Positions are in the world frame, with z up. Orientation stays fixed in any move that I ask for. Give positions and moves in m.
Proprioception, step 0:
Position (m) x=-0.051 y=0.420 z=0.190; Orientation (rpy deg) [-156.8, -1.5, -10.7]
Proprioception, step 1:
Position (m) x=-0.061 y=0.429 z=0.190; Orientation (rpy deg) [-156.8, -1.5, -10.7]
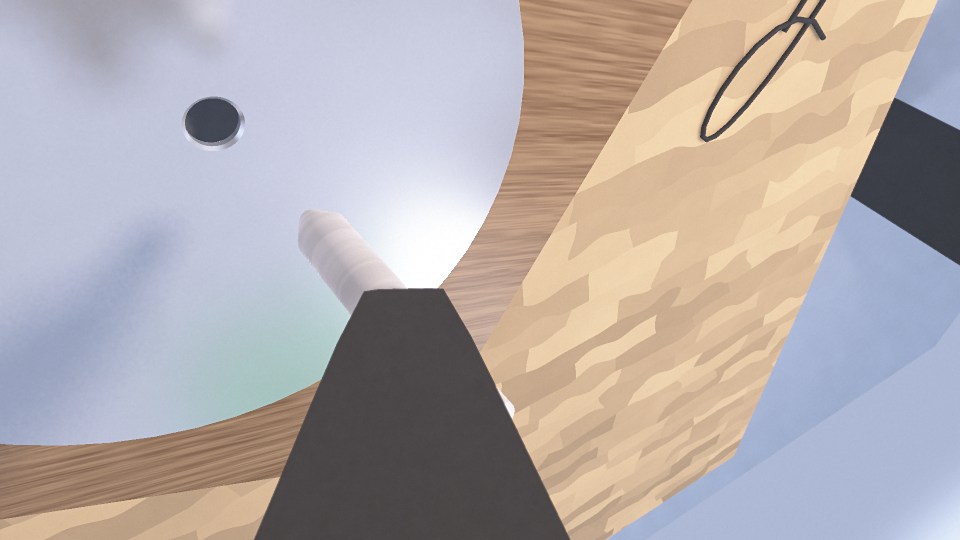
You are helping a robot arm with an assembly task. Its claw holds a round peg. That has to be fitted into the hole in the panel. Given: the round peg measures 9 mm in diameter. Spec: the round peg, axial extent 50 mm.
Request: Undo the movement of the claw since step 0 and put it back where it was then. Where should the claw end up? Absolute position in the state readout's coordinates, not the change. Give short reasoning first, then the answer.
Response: Now at x=-0.061 y=0.429 z=0.190
Move by x=0.010 y=-0.009 z=0.000
x: -0.061 + 0.010 = -0.051
y: 0.429 - 0.009 = 0.420
z: 0.190 + 0.000 = 0.190
Final answer: x=-0.051 y=0.420 z=0.190
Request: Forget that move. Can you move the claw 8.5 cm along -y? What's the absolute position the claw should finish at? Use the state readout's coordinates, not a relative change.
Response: x=-0.061 y=0.344 z=0.190
